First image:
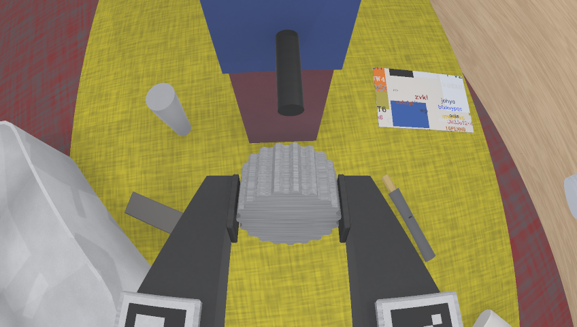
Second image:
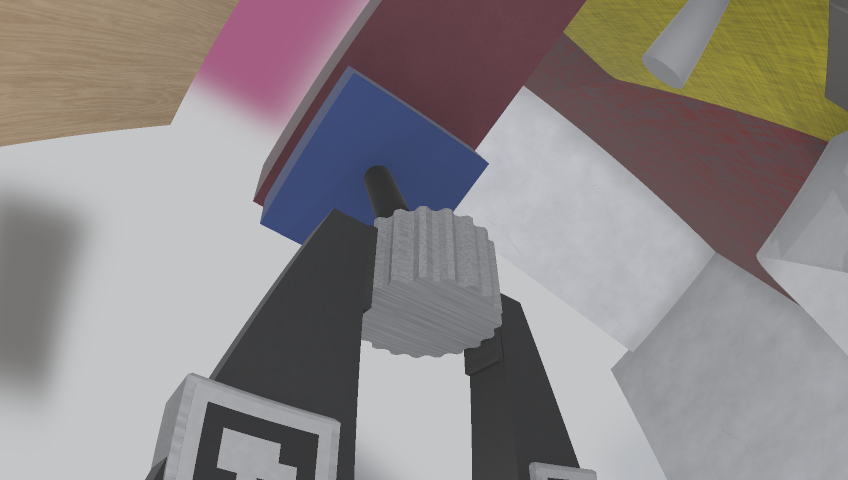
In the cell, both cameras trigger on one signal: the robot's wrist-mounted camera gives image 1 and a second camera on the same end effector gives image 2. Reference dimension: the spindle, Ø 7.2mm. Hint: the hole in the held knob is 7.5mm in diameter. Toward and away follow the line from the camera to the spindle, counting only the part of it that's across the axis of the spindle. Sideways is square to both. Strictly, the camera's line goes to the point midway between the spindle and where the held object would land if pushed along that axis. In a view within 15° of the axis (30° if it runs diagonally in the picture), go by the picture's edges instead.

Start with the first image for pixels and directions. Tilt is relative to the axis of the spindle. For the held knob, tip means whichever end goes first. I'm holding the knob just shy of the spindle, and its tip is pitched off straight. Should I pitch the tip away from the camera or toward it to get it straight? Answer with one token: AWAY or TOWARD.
TOWARD
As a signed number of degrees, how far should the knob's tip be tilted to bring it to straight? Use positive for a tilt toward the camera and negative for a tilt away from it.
+24.6°
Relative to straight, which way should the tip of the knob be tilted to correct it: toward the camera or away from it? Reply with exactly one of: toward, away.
toward
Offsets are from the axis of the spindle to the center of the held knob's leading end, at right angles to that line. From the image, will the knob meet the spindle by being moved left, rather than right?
No
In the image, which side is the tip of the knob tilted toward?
Right
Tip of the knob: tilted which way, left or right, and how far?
1.8° to the right
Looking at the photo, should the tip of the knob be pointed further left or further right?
It should be pointed further left.
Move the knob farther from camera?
No
